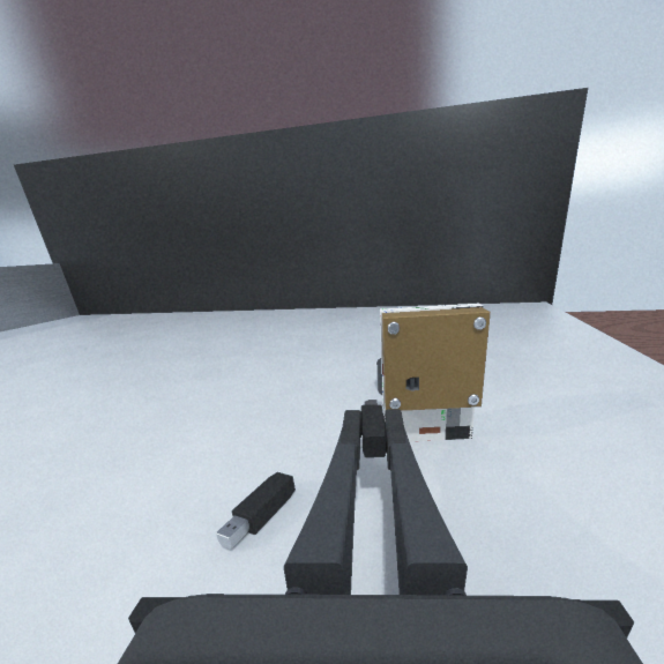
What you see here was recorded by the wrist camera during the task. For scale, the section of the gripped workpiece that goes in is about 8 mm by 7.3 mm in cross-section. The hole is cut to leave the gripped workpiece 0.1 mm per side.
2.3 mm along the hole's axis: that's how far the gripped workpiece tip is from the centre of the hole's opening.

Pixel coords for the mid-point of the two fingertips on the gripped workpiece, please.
(373, 420)
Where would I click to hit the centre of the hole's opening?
(412, 384)
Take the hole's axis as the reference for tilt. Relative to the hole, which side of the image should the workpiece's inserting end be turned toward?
Right
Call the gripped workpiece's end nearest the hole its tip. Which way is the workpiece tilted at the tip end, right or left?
Left
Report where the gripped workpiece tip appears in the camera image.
(370, 405)
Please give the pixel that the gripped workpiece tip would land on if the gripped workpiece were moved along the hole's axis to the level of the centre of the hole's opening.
(370, 403)
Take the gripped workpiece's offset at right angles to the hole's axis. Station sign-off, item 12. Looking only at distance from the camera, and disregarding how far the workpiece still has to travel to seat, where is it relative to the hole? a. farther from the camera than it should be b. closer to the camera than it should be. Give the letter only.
a
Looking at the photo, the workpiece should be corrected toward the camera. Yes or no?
Yes
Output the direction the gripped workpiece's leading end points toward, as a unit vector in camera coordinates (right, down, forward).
[-0.02, -0.41, 0.91]
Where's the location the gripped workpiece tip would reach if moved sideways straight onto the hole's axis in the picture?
(413, 385)
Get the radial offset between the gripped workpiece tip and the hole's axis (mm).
27.1
